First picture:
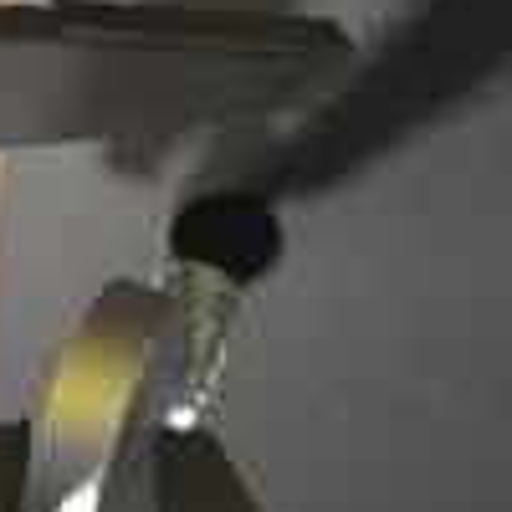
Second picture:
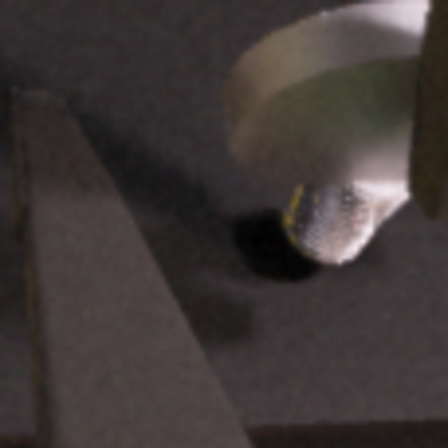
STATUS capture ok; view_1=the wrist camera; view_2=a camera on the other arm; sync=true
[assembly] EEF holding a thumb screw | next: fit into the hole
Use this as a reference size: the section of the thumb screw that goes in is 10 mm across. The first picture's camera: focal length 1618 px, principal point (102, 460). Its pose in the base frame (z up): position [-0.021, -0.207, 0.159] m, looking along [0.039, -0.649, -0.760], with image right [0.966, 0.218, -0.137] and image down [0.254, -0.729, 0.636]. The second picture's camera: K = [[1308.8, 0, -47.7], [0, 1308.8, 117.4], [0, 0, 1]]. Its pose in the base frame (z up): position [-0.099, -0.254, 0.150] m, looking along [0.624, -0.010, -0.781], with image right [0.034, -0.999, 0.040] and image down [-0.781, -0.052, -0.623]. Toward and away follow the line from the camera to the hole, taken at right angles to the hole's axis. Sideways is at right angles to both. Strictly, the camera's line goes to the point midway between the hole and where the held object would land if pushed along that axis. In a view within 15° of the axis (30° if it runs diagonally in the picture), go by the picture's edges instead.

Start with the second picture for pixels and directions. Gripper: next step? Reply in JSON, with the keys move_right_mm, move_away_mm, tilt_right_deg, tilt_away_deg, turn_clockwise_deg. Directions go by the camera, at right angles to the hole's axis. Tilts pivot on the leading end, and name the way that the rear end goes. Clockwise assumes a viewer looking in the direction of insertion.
{"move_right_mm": -4.0, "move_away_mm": -0.2, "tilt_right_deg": -7, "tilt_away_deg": 9, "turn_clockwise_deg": 0}
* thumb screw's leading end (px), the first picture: (196, 300)
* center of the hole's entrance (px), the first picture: (226, 241)
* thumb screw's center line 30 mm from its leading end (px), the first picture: (102, 481)
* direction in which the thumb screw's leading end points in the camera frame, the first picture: [0.32, -0.61, 0.73]
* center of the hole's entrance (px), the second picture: (277, 241)
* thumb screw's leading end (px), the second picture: (322, 224)
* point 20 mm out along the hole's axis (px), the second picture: (319, 143)
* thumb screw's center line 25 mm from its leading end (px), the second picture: (401, 128)
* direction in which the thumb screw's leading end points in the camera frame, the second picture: [-0.07, 0.46, 0.88]
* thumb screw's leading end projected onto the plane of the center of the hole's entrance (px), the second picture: (309, 253)
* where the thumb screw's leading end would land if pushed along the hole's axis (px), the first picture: (202, 266)
